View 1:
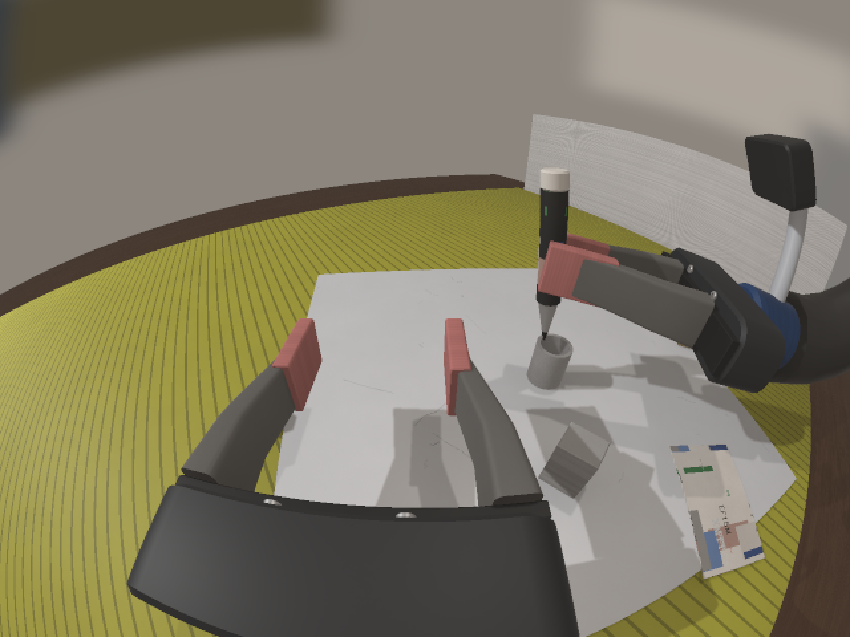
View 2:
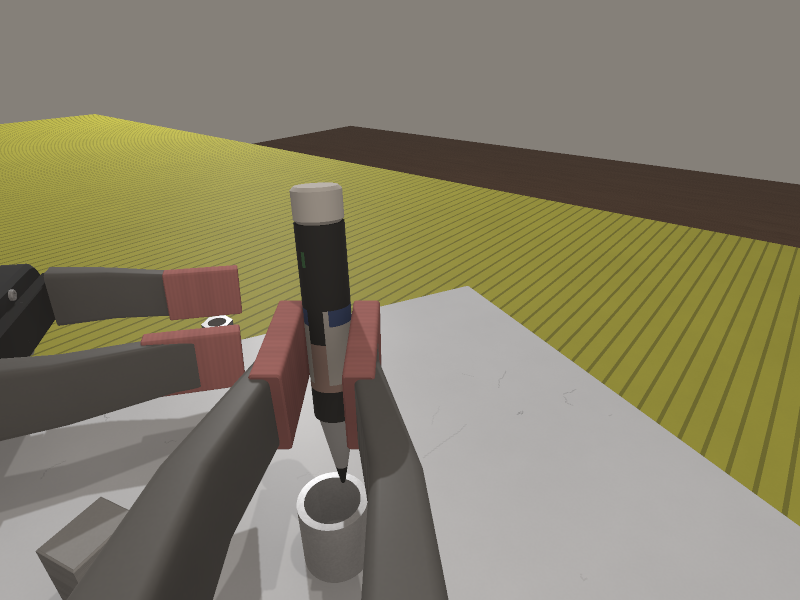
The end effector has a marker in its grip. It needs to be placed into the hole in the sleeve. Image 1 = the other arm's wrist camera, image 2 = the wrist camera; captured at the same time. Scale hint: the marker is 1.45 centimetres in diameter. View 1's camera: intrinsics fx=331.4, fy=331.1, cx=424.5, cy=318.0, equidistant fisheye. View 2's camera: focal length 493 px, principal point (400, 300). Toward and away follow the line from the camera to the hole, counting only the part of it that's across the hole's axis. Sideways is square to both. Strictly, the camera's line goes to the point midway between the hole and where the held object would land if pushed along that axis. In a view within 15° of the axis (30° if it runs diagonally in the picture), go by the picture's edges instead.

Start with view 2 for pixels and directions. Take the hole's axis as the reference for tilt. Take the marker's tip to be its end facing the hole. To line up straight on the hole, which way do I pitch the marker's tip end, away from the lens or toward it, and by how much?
Away from the lens, 8.6°
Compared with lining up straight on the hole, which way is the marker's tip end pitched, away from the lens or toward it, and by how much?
Toward the lens, 8.6°
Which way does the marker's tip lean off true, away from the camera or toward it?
Toward
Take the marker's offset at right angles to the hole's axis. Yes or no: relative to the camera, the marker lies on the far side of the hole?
Yes
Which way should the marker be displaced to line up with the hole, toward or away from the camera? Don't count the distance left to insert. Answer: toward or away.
toward
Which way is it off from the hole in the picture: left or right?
Right
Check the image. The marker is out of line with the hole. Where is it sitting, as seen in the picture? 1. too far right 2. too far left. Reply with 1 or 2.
1
